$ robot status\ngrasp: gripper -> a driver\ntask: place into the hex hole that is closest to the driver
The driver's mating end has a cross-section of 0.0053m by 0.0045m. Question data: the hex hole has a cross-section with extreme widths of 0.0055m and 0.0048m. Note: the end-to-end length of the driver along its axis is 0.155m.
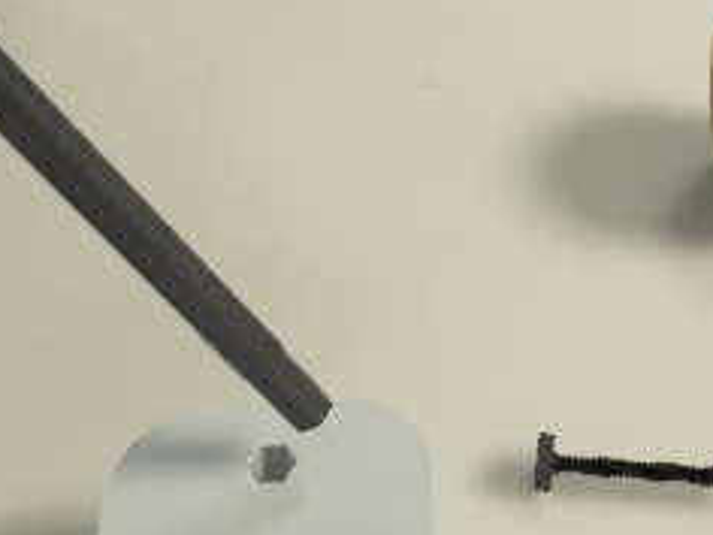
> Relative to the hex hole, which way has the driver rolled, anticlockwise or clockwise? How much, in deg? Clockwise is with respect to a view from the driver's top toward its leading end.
4 deg clockwise
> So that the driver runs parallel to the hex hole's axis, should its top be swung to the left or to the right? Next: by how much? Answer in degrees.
27 deg right
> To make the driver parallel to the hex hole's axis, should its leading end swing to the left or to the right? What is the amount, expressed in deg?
27 deg left
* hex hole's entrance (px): (271, 463)
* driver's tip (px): (313, 413)
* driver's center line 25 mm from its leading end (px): (179, 275)
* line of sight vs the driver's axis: 50 deg
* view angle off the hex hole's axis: 37 deg
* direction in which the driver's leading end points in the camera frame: [0.42, 0.70, 0.58]
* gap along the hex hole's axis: 7.4 mm
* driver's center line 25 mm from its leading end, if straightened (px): (294, 251)
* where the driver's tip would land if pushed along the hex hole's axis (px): (318, 456)
